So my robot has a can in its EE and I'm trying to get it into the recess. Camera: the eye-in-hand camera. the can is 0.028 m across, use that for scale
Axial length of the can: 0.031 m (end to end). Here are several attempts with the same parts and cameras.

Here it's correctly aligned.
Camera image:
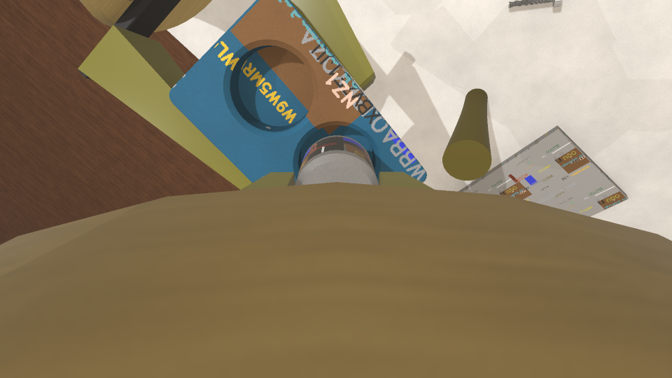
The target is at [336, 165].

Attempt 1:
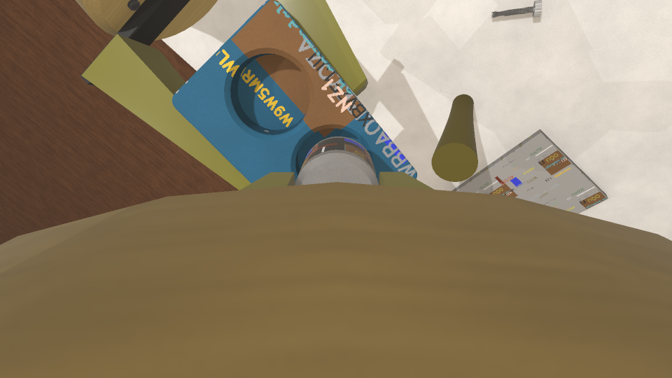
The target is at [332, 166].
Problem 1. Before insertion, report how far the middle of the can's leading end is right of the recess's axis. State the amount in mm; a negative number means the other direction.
+2.4
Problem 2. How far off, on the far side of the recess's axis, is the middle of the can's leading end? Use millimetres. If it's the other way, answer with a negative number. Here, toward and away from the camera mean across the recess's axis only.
-1.7
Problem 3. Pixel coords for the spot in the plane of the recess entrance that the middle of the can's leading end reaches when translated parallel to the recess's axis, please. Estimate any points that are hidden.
[337, 161]

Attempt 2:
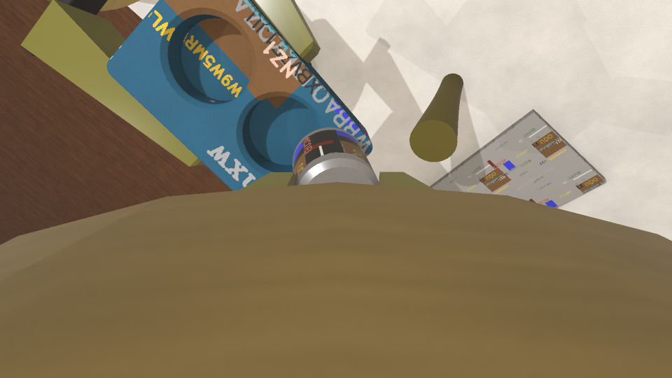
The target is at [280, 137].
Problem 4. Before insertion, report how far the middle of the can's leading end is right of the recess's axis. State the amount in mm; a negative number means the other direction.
+19.5
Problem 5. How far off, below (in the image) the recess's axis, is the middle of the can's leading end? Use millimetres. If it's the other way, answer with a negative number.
+7.0
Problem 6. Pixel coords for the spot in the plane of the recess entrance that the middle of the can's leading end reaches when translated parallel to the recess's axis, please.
[328, 153]

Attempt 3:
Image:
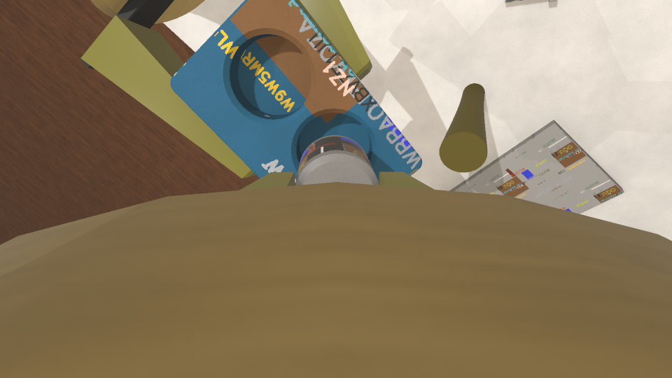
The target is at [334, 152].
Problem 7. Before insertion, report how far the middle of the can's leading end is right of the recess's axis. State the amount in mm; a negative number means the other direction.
+0.2
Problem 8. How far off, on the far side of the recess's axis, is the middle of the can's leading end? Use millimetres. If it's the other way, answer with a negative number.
+4.1
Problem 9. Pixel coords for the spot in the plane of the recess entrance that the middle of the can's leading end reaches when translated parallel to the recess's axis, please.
[334, 161]

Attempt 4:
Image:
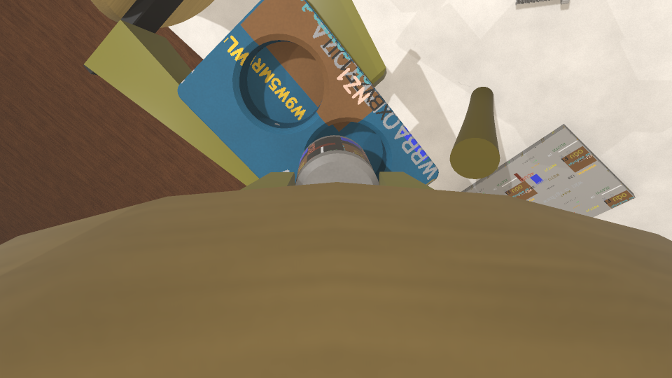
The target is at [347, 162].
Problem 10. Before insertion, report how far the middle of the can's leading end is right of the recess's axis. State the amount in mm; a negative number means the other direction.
-5.6
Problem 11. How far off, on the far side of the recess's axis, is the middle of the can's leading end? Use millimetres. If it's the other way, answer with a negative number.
+1.5
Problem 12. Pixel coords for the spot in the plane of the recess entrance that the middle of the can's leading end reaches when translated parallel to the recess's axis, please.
[333, 166]

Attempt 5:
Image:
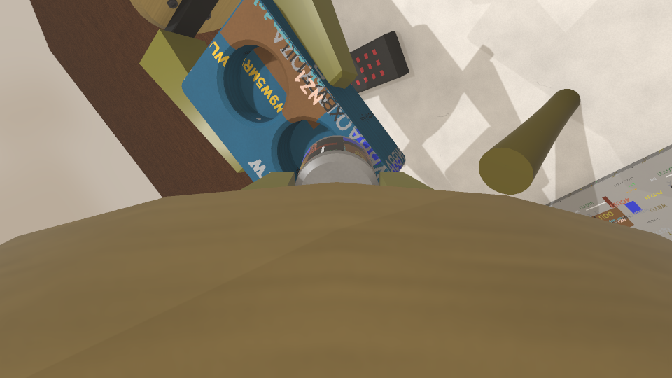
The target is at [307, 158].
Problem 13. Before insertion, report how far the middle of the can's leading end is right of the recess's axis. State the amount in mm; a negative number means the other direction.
+16.8
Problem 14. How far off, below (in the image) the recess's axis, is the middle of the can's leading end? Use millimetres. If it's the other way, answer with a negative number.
+0.3
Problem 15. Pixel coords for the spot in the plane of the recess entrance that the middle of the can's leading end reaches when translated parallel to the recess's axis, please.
[343, 163]

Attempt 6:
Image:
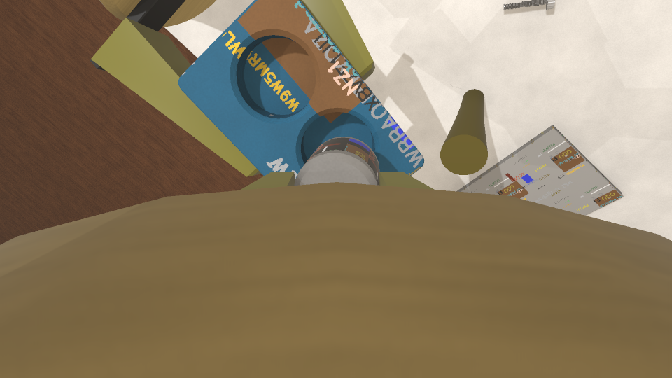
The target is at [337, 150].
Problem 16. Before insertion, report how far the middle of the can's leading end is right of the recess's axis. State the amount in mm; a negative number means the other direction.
+2.8
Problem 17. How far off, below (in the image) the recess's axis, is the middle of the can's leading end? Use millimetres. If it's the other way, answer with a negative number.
+4.9
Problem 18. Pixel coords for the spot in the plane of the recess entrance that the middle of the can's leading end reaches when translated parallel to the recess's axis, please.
[344, 161]

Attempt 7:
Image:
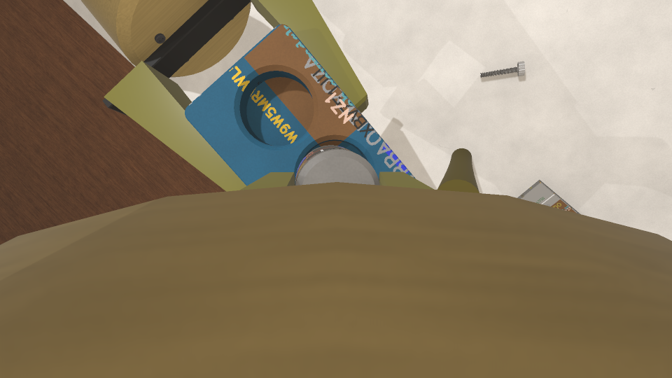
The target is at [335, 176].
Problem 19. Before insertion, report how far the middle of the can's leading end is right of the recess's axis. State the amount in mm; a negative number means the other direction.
-2.1
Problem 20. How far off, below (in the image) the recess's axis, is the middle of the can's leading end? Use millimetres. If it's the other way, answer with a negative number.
+0.4
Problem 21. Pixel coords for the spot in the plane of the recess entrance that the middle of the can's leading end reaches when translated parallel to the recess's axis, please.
[330, 177]
